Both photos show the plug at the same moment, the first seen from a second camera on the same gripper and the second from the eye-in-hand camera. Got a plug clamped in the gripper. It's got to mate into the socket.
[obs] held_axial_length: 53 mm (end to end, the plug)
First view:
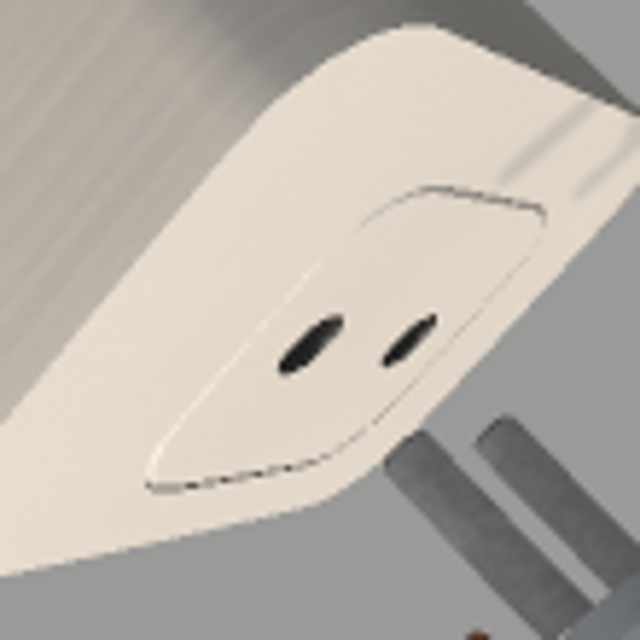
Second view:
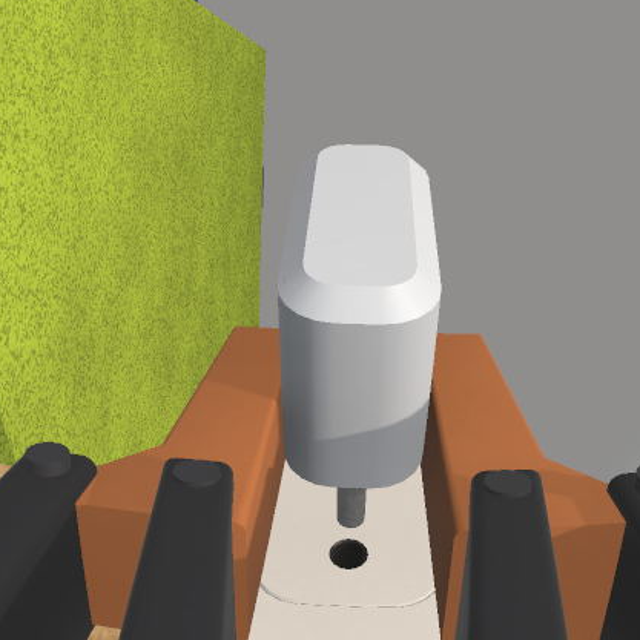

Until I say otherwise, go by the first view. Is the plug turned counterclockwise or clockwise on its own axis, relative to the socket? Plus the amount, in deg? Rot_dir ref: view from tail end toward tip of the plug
0 deg

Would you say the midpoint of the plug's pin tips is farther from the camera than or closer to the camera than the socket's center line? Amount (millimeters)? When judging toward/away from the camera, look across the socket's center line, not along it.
0 mm
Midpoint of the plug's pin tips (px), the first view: x=449, y=437
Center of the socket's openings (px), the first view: x=363, y=343
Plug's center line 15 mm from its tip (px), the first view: x=581, y=576
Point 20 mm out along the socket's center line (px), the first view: x=534, y=524
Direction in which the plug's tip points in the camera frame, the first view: [-0.69, -0.65, 0.31]
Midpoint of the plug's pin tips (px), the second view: x=352, y=475
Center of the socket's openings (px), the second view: x=350, y=510
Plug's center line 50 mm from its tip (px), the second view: x=361, y=223
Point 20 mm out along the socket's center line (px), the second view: x=353, y=435
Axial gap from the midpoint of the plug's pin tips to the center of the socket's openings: 10 mm
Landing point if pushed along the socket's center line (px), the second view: x=350, y=512
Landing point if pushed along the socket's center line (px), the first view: x=361, y=344

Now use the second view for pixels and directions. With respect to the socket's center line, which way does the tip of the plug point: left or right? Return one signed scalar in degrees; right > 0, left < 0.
0

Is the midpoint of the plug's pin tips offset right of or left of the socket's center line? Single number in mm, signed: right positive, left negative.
0
